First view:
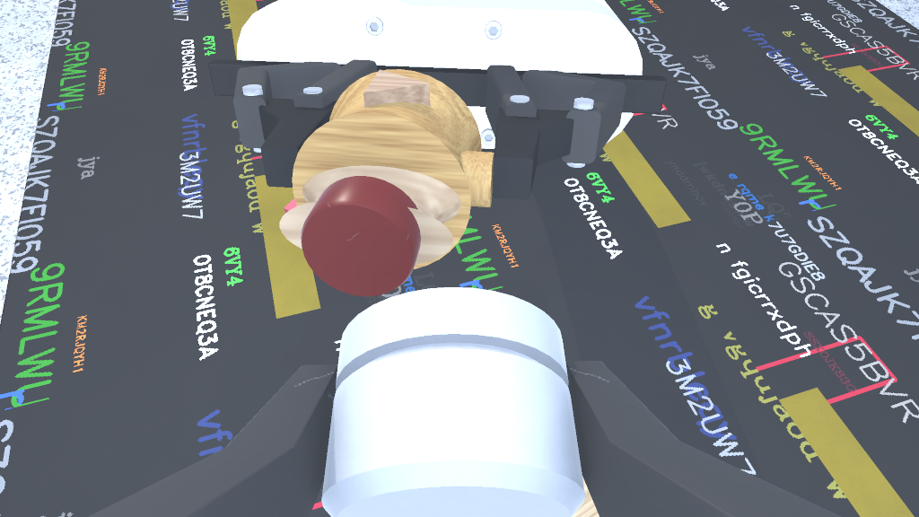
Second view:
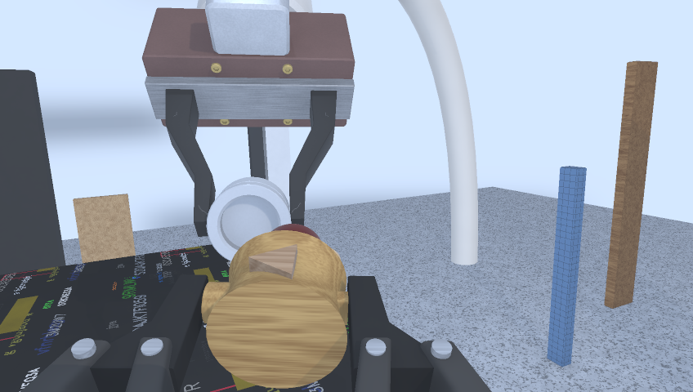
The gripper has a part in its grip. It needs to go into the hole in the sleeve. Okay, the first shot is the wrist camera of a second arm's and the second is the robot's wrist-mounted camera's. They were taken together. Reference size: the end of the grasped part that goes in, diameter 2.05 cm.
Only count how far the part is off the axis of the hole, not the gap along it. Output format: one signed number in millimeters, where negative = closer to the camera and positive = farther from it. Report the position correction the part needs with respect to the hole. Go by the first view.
-5.0
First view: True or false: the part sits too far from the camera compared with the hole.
True
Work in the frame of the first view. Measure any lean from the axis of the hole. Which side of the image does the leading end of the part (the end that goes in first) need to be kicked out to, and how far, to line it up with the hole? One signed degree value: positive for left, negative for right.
-9°
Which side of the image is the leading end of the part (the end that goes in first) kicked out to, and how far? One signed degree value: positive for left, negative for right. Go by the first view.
9°
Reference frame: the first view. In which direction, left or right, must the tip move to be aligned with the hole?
Right
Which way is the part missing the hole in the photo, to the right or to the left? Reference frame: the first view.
It's missing it to the left.
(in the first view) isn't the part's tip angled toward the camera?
yes
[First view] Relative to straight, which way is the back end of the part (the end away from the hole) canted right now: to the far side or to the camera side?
Far side
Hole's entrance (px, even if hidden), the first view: [451, 348]
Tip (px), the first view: [356, 253]
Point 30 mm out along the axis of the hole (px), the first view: [450, 201]
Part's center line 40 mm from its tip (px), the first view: [402, 151]
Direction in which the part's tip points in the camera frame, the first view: [-0.12, 0.59, -0.80]
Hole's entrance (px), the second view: [249, 225]
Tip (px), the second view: [293, 248]
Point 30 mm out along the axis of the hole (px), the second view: [242, 248]
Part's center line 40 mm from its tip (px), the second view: [278, 331]
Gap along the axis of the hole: 21.0 mm
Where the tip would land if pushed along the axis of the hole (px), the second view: [292, 232]
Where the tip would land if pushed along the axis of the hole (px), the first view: [344, 361]
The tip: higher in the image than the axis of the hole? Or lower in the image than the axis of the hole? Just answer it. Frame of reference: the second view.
Lower
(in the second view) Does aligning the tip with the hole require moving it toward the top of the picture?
Yes
